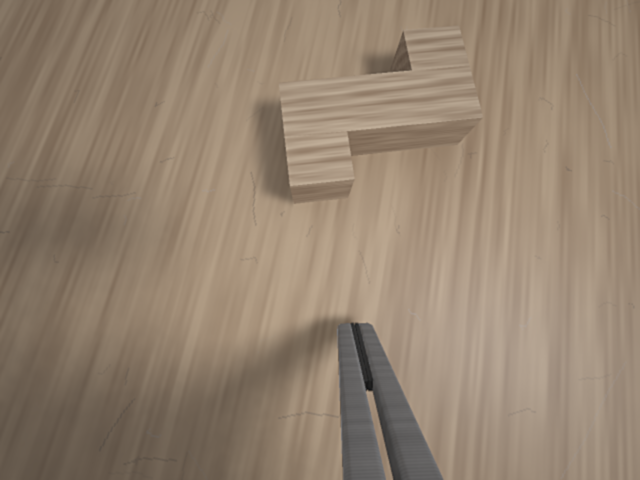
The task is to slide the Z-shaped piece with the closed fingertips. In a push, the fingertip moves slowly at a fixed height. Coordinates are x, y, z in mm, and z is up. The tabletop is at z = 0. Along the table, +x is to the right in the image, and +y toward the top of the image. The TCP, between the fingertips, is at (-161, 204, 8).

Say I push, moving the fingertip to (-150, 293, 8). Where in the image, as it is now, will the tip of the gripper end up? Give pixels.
(374, 122)

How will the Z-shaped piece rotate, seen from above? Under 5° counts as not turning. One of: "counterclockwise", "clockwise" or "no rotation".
no rotation

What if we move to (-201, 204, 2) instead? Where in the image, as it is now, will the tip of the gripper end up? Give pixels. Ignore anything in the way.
(256, 325)

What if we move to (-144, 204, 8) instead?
(397, 326)

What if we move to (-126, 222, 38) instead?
(482, 276)

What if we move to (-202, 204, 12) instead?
(248, 328)

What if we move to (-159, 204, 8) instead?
(359, 326)
